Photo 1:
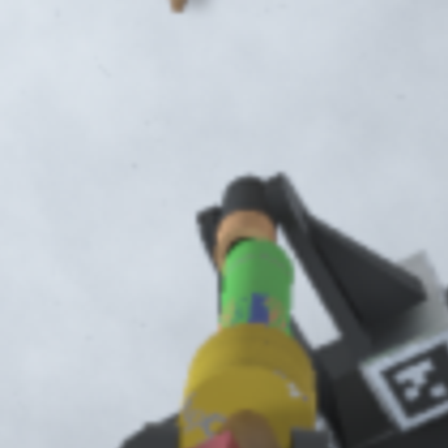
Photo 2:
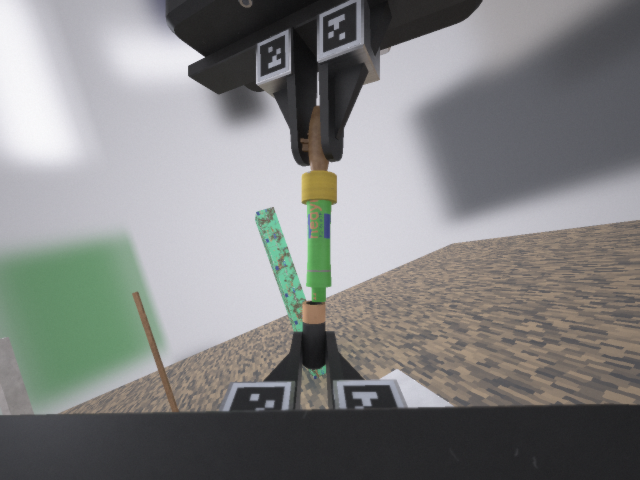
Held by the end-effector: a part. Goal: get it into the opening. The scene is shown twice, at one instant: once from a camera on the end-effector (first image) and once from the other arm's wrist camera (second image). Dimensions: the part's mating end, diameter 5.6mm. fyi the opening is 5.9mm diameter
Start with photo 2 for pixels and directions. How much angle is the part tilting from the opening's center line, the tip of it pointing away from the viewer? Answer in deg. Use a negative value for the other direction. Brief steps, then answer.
Tip at (318, 300)
50 mm back along its center line: (319, 173)
If it were straight, that would be at (318, 171)
The difference has a component of 2.0 px away from the viewer
At about 0.72 px/mm, that's 2.0 / 0.72 = 2.8 mm
Its rear end leans asin(2.8 / 50) = 3° that way, so its tip points toward the viewer
Final answer: -3
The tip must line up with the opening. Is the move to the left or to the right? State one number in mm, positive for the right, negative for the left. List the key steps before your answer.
Tip at (318, 300), opening at (313, 302)
Gap along the axis ≈ 0.9 mm
Pushed straight in, it lands at (318, 303)
Its miss has a component of 4.9 px to the right
Scale that way ≈ 2.58 px/mm
Offset = 4.9 / 2.58 = 1.9 mm
Final answer: -1.9
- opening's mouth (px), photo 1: (246, 256)
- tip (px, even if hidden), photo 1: (260, 258)
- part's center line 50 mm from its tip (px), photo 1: (246, 439)
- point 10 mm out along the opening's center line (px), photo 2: (313, 277)
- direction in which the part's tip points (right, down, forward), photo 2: [0.00, 1.00, -0.06]
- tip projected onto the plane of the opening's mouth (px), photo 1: (260, 256)
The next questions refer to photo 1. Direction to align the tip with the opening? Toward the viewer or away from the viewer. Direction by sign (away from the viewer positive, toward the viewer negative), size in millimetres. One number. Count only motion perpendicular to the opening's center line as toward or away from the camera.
0.2
